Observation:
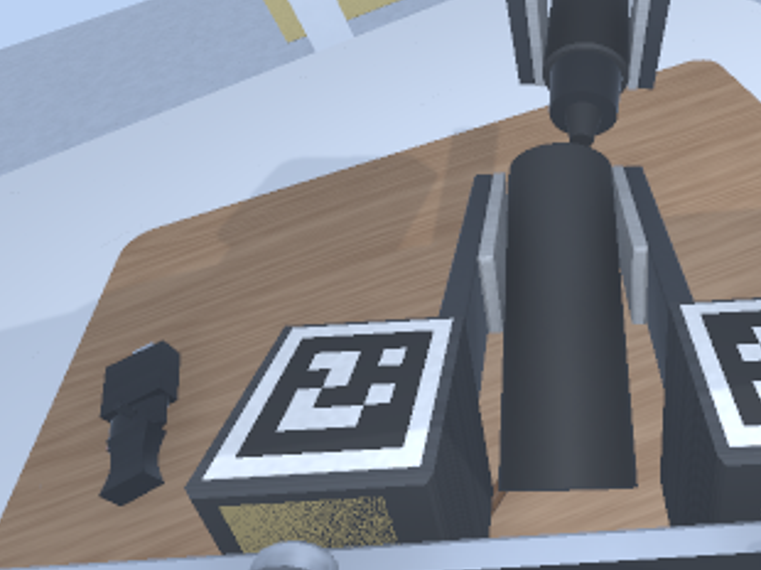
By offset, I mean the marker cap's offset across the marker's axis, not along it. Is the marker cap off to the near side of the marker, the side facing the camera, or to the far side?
far

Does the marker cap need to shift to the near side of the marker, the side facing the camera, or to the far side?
near

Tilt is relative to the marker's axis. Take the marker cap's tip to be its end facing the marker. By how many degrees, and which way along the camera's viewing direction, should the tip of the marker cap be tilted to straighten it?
3.3° away from the camera

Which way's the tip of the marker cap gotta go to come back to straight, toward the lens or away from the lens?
Away

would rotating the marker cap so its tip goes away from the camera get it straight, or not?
yes

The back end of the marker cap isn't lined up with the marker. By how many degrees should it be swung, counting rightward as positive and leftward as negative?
-5.4°

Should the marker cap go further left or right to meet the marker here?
right
